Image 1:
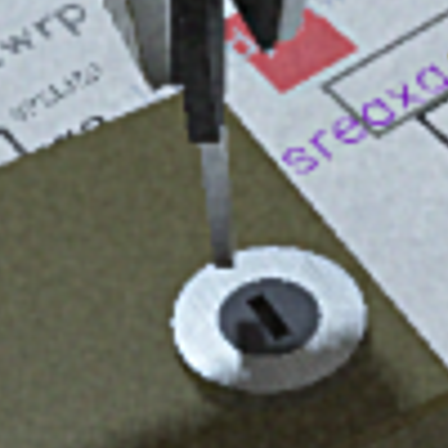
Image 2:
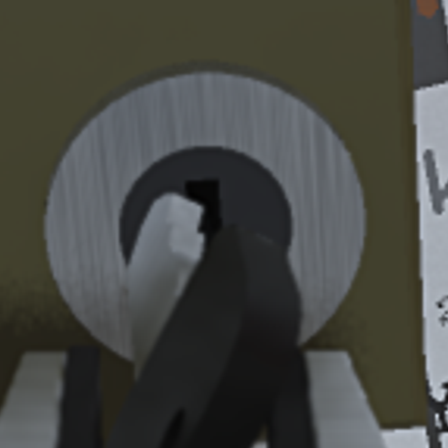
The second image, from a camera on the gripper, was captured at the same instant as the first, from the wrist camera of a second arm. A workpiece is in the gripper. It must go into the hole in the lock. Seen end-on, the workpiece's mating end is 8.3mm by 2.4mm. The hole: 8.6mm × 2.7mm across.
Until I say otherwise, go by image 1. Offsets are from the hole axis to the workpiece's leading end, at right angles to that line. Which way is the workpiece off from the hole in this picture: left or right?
left

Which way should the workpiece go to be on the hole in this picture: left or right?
right

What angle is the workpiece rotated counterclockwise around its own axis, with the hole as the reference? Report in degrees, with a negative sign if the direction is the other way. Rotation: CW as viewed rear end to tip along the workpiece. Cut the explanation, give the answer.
-30.9

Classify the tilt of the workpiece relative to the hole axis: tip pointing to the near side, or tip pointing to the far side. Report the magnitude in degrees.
0.5° to the near side

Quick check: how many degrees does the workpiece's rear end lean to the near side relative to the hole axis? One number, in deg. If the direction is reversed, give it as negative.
-0.5

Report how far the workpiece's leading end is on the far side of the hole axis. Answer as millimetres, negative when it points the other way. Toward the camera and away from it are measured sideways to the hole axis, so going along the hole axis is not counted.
2.3

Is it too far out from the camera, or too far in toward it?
Too far out from the camera, 2.3 mm.

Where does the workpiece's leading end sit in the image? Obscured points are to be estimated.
(226, 261)

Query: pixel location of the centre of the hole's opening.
(268, 316)

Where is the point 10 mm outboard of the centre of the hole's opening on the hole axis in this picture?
(264, 266)

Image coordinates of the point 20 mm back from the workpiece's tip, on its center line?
(215, 151)

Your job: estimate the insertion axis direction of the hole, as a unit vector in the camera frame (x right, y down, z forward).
[0.08, 0.67, 0.74]

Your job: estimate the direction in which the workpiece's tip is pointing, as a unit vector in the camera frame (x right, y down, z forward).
[0.08, 0.68, 0.73]

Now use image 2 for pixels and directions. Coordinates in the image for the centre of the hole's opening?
(205, 229)

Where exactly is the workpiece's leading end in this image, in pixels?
(162, 220)

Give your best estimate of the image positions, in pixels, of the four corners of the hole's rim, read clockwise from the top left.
(184, 181), (218, 177), (226, 277), (193, 280)

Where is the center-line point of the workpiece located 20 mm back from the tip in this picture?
(175, 309)

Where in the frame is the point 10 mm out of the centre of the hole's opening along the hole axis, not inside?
(213, 269)

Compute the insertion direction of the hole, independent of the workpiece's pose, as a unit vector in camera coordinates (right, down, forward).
[-0.05, -0.40, 0.92]

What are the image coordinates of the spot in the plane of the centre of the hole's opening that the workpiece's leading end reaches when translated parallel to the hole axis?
(158, 185)

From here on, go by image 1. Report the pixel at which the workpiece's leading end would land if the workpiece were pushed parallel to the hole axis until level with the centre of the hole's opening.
(231, 308)
